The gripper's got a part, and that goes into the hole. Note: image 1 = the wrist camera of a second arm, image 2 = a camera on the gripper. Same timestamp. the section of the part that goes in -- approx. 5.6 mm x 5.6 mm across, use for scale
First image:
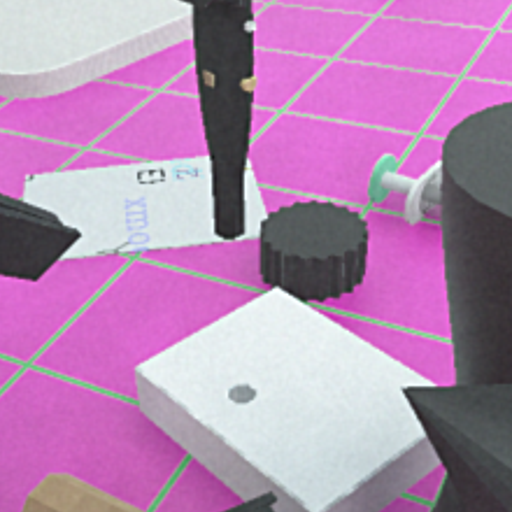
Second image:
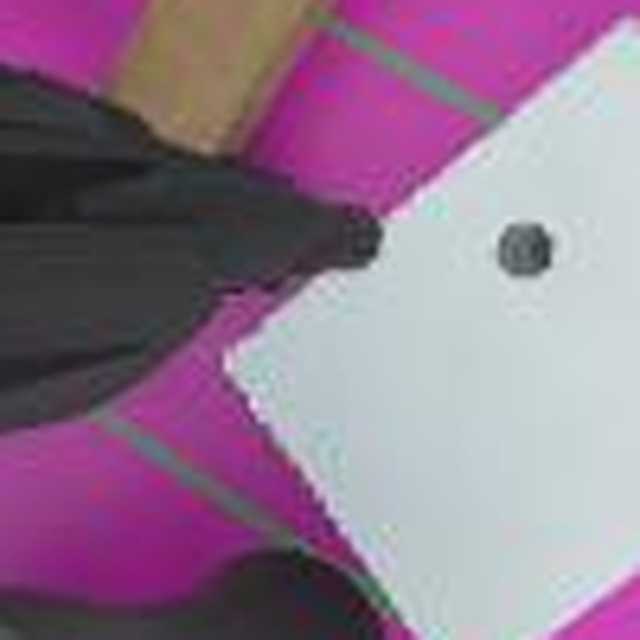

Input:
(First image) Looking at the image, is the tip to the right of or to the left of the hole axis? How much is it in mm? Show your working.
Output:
Tip at [230, 231], hole at [242, 393]
Gap along the axis ≈ 43.2 mm
Pushed straight in, it lands at [236, 401]
Its miss has a component of 5.9 px to the left
Scale that way ≈ 4.62 px/mm
Offset = 5.9 / 4.62 = 1.3 mm
Answer: Left, 1.3 mm
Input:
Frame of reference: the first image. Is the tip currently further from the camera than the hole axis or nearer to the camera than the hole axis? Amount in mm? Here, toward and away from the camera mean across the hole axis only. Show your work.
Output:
The first image: tip at [230, 231], hole at [242, 393]
The second image: tip at [353, 237], hole at [524, 249]
Let g be the gap along the axis, d the offset away from the first image's camera, and s the offset to the right in the first image
s ≈ -1.3 mm
In the first image it looks 29.8 mm out along the axis: 0.73 g + 0.68 d = 29.8
In the second image it looks 14.8 mm out along the axis: 0.29 g - 0.96 d + 0.06 s = 14.8
Solving: g = 43.1 mm, d = -2.5 mm
Answer: Nearer, 2.5 mm
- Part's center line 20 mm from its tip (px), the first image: [226, 130]
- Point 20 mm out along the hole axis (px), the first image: [239, 321]
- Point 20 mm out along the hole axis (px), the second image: [463, 251]
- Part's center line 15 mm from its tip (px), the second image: [288, 238]
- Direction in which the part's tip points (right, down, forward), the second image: [0.40, 0.02, 0.92]
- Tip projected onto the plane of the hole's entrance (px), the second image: [501, 236]
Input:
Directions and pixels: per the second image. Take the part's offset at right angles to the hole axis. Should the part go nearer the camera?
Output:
Yes
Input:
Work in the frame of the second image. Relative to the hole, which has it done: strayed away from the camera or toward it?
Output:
away
